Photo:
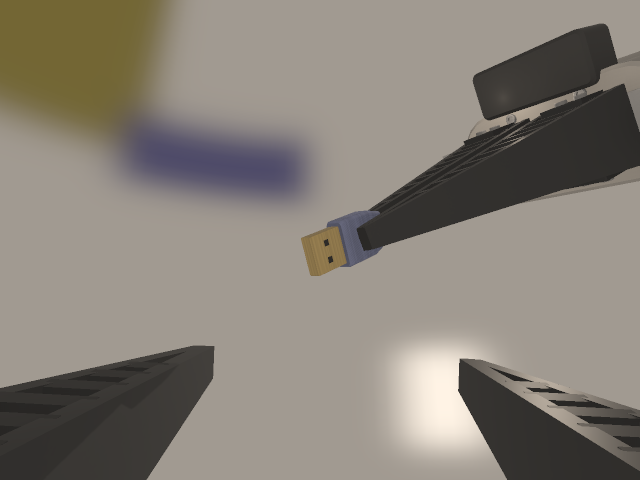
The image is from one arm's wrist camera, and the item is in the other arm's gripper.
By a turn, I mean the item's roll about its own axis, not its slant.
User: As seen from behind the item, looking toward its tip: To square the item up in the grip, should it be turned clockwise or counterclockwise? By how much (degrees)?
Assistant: Clockwise, 8 degrees

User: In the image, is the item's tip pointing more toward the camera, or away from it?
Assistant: Toward

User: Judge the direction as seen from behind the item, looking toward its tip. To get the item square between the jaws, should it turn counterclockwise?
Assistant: No

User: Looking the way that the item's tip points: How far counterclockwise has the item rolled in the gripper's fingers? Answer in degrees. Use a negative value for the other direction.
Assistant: 8

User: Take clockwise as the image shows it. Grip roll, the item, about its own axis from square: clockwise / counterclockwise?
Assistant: Clockwise
